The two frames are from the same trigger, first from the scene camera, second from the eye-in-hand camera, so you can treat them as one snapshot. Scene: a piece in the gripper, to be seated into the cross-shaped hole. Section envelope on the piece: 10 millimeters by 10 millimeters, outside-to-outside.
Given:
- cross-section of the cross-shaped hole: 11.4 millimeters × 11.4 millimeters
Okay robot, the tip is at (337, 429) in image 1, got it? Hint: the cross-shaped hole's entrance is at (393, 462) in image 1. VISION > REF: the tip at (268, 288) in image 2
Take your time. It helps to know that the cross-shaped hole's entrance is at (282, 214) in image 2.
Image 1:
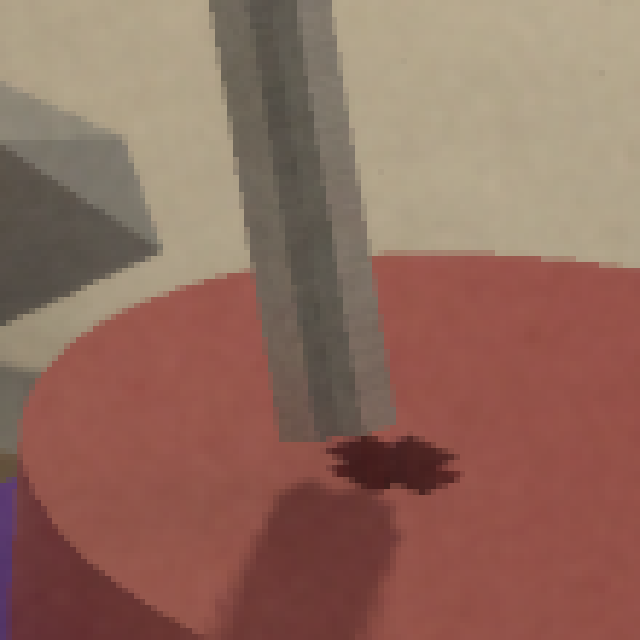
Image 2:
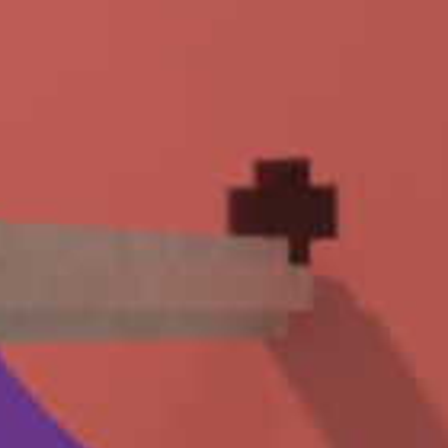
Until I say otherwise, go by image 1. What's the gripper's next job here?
Swing the piece's rear end 15° right and 14° to the near side, pivoting on its tip. Shift the piece 5.2 mm right and 5.8 mm to the far side. Then push it straight in.

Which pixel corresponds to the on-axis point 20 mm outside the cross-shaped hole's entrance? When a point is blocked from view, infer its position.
(416, 254)

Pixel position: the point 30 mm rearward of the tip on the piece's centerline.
(283, 88)

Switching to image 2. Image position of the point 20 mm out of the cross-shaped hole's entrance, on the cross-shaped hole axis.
(247, 207)

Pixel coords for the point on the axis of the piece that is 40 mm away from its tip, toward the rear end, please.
(32, 283)

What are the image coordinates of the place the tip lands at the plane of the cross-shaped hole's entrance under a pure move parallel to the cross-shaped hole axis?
(277, 288)

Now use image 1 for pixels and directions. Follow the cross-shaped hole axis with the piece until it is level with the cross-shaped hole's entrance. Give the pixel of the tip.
(332, 484)
